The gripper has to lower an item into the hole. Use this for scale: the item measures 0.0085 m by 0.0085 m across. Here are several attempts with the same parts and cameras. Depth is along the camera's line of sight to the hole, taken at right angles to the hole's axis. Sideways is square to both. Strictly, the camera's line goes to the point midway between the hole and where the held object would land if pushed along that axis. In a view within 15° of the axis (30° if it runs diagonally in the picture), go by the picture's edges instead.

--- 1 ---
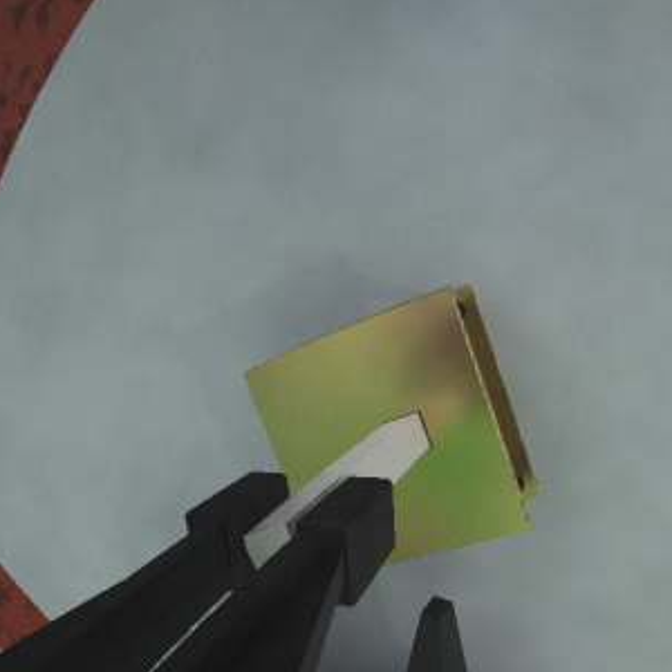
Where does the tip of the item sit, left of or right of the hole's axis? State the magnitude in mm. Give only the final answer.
left, 0.2 mm
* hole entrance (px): [408, 434]
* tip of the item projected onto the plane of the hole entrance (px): [407, 434]

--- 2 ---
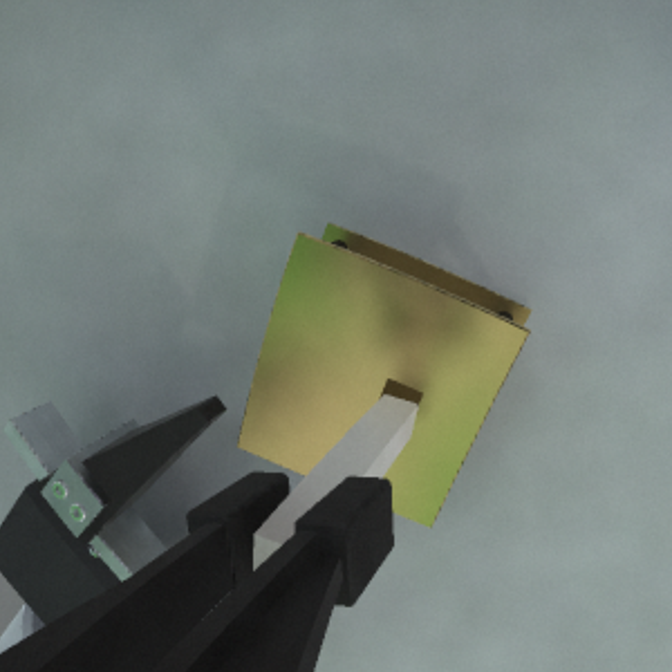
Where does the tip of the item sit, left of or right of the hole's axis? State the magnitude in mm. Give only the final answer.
right, 1.4 mm
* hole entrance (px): [398, 402]
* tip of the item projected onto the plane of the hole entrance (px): [402, 406]

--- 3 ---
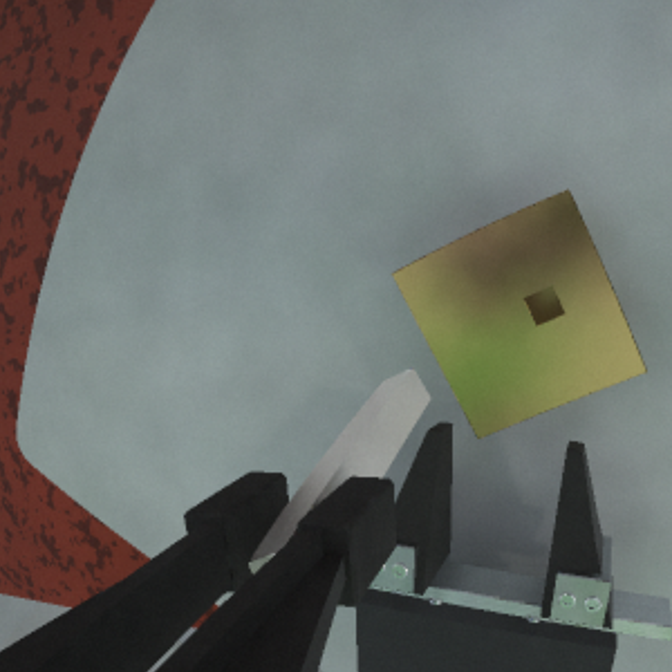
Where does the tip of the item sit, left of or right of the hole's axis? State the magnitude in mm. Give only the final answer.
left, 28.5 mm
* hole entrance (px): [544, 306]
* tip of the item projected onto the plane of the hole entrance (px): [451, 341]

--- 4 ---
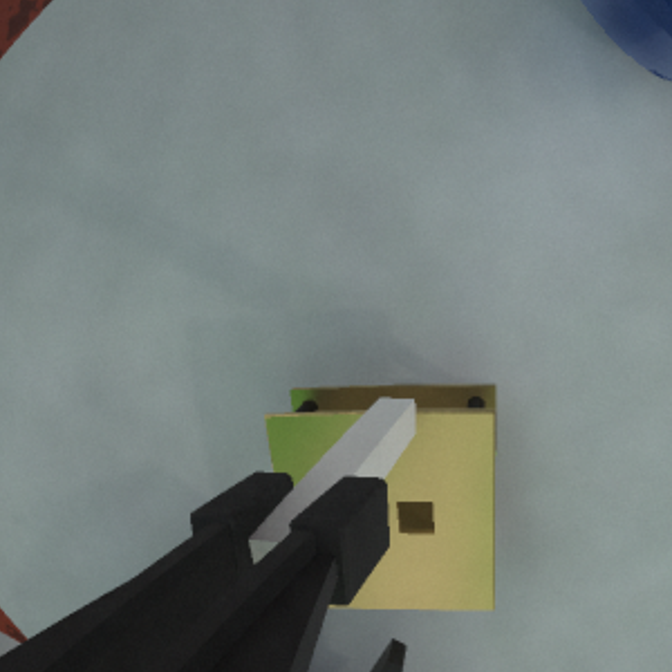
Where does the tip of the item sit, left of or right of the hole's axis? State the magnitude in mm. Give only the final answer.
left, 12.1 mm
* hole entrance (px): [415, 518]
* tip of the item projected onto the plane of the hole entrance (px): [400, 409]

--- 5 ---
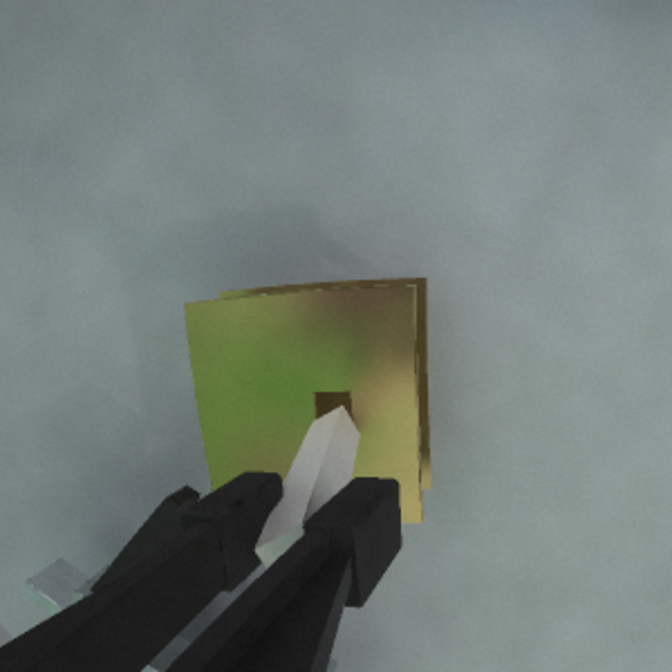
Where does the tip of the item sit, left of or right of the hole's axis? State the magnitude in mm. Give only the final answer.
right, 1.1 mm
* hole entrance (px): [333, 410]
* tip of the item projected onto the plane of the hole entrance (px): [339, 424]

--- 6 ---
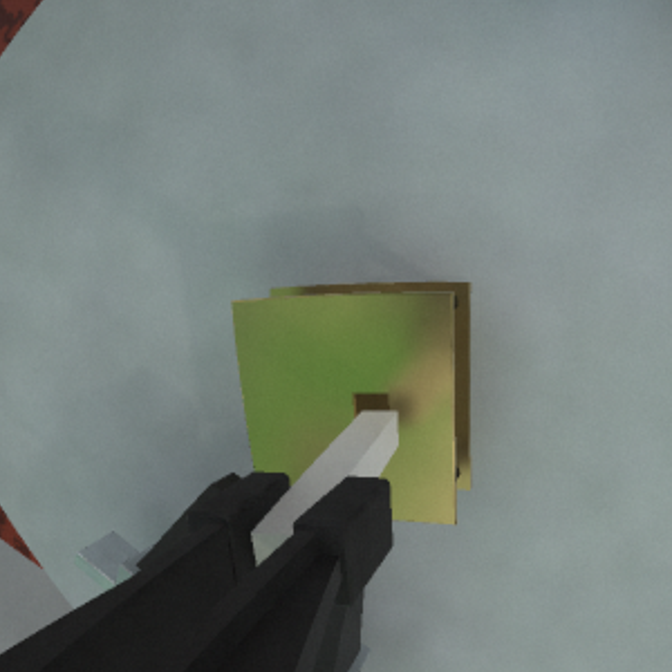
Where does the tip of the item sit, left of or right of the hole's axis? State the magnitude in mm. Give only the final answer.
right, 4.5 mm
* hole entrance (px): [371, 411]
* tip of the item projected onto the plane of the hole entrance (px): [389, 418]

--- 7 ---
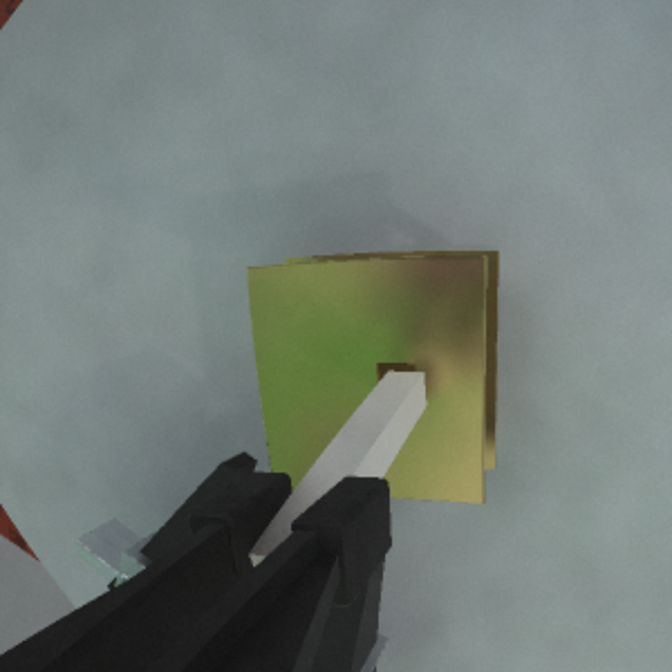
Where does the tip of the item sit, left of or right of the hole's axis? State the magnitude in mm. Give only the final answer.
right, 3.7 mm
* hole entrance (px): [396, 382]
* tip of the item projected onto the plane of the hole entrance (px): [411, 384]

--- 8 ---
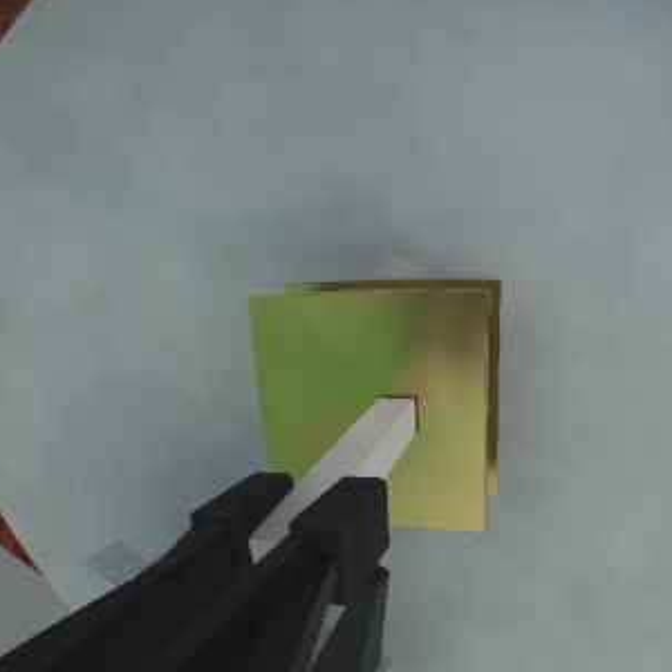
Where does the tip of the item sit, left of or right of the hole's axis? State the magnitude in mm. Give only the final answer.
0.0 mm
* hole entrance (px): [399, 414]
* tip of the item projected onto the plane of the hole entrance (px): [399, 414]
